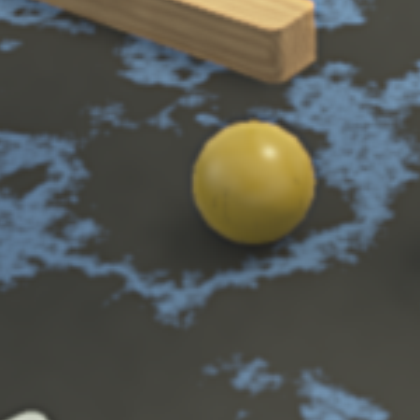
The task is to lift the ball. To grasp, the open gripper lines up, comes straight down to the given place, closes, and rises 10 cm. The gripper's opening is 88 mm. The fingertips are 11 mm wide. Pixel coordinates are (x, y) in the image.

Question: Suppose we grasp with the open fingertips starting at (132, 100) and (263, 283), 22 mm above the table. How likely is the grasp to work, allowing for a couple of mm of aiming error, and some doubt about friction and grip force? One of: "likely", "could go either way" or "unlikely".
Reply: unlikely
